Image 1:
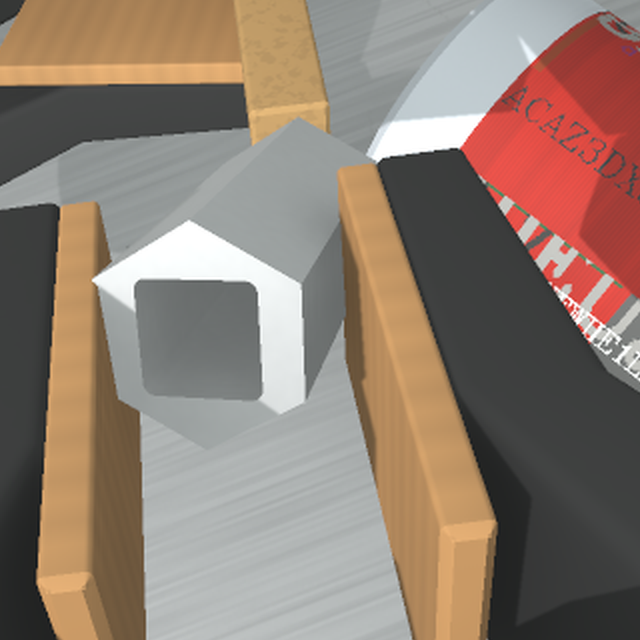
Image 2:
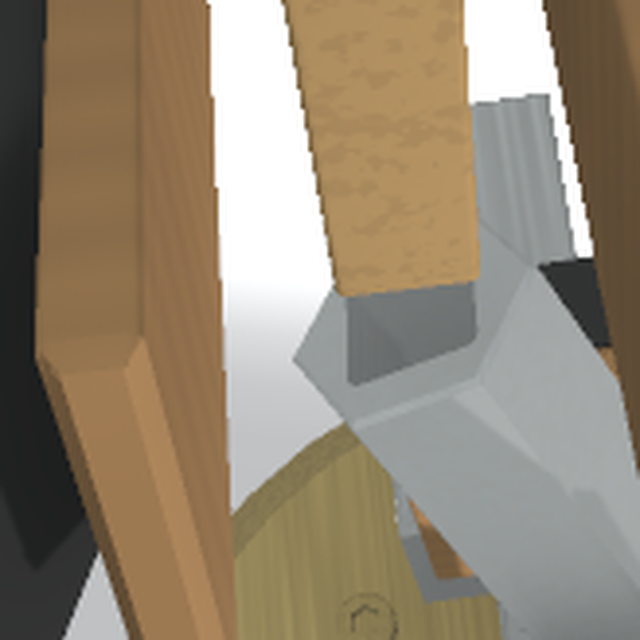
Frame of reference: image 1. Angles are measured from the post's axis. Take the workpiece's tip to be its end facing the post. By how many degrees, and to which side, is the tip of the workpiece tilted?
13.6° to the right
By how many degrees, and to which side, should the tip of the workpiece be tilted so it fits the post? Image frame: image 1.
13.6° to the left
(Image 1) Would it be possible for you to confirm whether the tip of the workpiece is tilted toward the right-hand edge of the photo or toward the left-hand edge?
It is tilted toward the right-hand edge.
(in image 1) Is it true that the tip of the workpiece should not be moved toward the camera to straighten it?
No
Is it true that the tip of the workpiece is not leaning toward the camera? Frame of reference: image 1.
Yes
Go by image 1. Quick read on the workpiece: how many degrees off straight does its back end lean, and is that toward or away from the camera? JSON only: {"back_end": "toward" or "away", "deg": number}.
{"back_end": "toward", "deg": 24.7}
